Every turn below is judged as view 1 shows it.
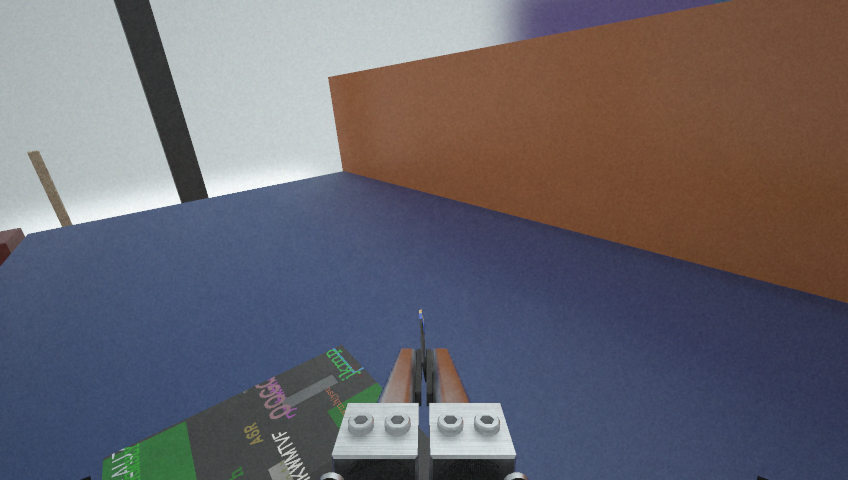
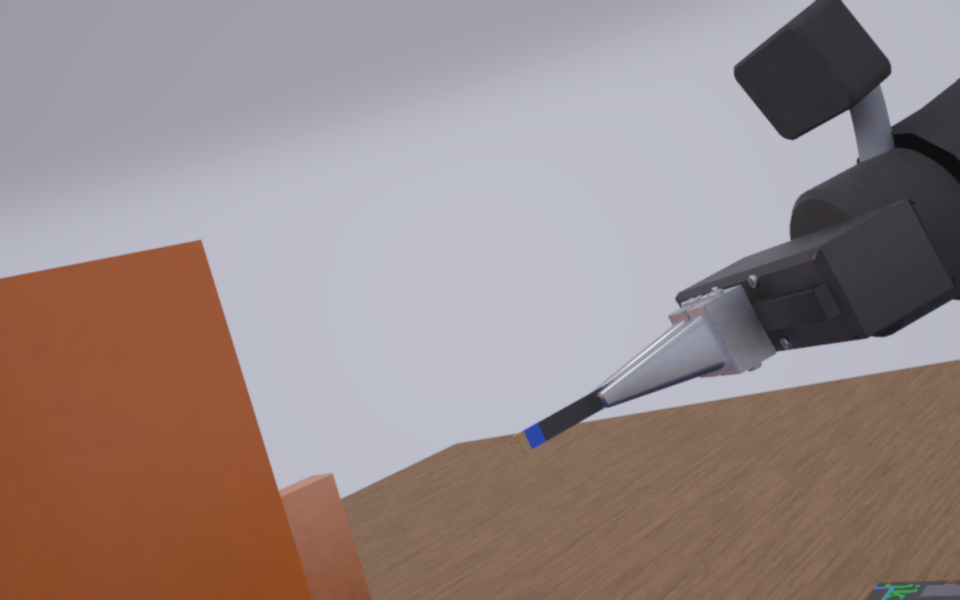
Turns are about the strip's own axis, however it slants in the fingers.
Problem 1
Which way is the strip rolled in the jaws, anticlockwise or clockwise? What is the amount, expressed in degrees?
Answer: Anticlockwise, 10°
